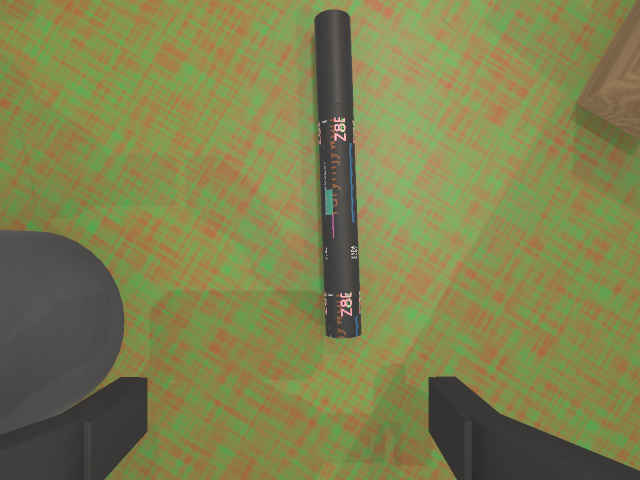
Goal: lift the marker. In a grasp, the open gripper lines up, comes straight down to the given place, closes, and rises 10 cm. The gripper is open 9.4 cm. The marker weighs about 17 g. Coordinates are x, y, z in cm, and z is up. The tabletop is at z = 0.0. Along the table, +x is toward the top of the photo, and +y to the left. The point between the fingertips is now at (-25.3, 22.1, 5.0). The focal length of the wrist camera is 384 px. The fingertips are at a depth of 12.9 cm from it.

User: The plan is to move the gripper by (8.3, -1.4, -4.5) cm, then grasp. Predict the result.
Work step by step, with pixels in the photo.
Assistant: Open fingertips: (224, 179) and (430, 179)
Their height above the table: 0.5 cm
Way in: clear.
The fingers overlap it by 1.2 cm from their tips.
Width at the pads: 1.5 cm
Once gripped, the pads press on it head-on.
Weight: about 17 g
Center of mass: (337, 176), 0.1 cm horizontally from the middle of where it's gripped
The pads can hold that.
Answer: It's held firmly, and lifts cleanly.
